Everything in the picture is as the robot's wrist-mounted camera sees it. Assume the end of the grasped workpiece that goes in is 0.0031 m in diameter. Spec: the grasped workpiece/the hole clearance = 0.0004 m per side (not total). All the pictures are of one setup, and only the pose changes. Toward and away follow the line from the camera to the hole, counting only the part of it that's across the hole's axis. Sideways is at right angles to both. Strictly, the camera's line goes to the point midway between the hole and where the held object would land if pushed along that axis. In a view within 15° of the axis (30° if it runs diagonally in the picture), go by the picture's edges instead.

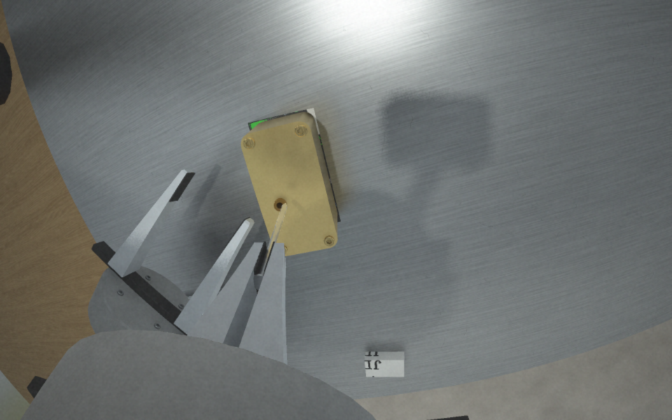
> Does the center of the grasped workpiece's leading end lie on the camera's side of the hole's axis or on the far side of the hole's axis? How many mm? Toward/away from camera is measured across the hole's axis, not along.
camera's side, 6.6 mm
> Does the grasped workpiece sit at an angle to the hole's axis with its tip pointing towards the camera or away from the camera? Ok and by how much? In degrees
0 degrees
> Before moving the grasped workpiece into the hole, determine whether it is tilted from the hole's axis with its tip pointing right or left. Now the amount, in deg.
0 degrees
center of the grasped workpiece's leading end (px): (285, 203)
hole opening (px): (279, 205)
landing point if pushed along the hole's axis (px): (287, 197)
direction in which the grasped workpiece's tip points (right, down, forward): [0.00, -0.40, 0.92]
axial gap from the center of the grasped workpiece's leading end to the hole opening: 8.6 mm

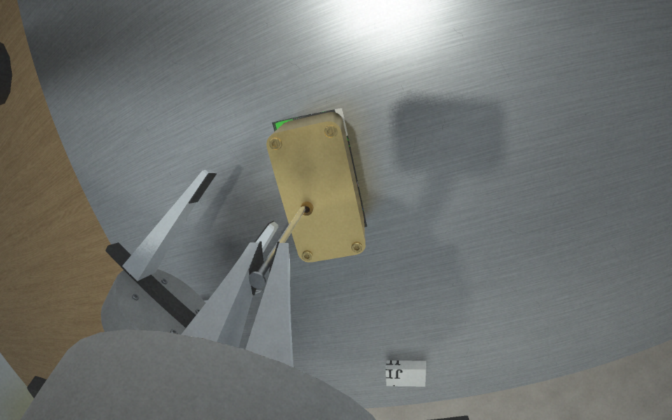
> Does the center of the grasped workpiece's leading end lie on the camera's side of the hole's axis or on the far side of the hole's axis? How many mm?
camera's side, 1.8 mm
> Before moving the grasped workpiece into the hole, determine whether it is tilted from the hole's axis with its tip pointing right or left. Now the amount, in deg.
right, 7 degrees
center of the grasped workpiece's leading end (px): (304, 206)
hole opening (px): (306, 209)
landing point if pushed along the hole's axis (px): (304, 206)
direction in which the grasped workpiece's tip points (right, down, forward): [0.16, -0.37, 0.92]
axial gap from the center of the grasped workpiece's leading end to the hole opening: 0.2 mm

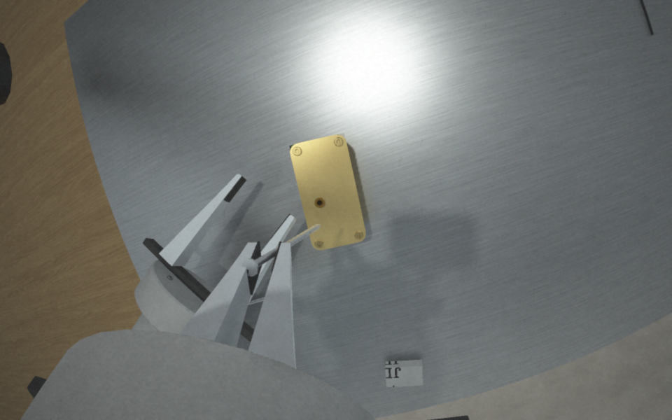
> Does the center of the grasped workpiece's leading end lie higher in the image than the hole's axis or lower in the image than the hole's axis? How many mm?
lower, 3.1 mm
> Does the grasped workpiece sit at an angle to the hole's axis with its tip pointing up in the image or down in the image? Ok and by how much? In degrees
0 degrees
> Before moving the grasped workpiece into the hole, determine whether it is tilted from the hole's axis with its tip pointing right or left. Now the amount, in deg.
right, 18 degrees
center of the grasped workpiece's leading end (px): (320, 224)
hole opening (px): (319, 203)
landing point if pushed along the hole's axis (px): (323, 207)
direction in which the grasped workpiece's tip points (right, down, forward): [0.30, -0.17, 0.94]
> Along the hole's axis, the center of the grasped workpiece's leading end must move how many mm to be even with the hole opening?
Can't tell exactly when looking along the axis: roughly 38 to 65 mm. A look from the side would help.

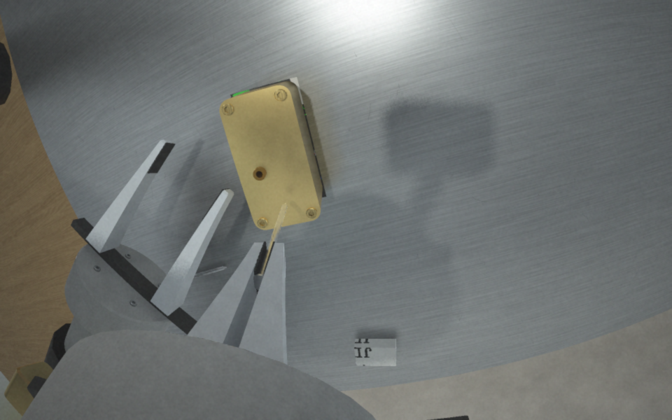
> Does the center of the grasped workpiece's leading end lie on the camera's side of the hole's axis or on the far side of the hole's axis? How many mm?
far side, 7.0 mm
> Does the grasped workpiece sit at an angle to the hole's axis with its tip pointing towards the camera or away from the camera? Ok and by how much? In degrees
0 degrees
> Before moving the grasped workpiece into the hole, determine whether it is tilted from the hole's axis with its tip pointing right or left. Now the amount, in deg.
0 degrees
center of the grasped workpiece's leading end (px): (285, 203)
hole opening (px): (259, 174)
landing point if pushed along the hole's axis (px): (286, 200)
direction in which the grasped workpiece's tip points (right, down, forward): [0.00, -0.40, 0.92]
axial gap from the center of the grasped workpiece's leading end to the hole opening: 5.0 mm

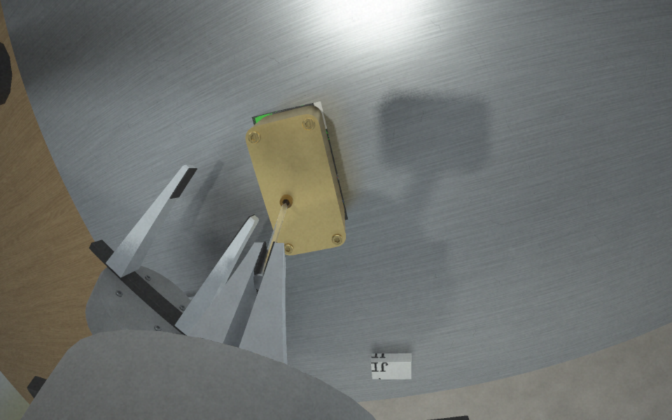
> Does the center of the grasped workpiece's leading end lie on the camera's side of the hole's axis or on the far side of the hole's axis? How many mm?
0.0 mm
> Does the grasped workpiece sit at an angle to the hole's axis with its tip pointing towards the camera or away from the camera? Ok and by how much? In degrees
0 degrees
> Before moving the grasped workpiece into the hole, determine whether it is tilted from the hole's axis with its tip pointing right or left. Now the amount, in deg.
0 degrees
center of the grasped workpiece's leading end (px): (285, 203)
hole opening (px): (285, 202)
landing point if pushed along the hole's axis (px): (285, 202)
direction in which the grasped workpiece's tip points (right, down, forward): [0.00, -0.40, 0.92]
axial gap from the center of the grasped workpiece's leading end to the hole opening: 1.2 mm
